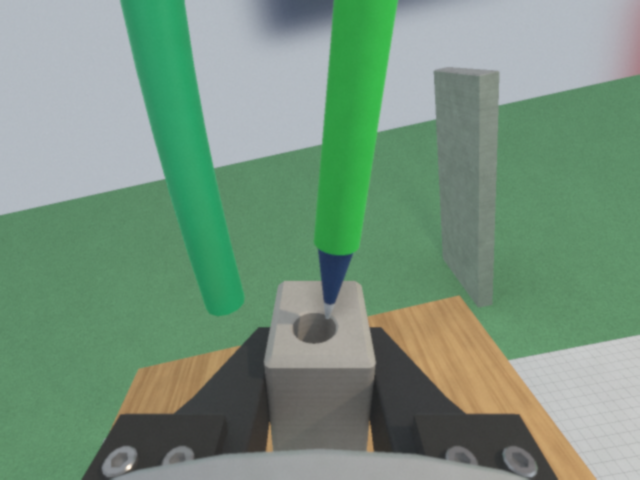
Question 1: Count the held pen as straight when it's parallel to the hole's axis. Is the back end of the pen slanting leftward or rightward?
It slants rightward.

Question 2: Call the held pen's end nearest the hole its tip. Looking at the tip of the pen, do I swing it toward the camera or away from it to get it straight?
Toward

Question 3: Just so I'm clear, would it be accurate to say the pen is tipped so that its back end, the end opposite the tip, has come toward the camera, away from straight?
Yes

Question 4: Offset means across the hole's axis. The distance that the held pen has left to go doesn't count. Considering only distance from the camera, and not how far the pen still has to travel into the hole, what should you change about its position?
Move it closer to the camera

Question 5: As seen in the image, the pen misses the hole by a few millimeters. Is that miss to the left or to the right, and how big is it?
To the right, 3.0 mm

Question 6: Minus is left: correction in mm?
-3.0 mm

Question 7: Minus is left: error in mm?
3.0 mm
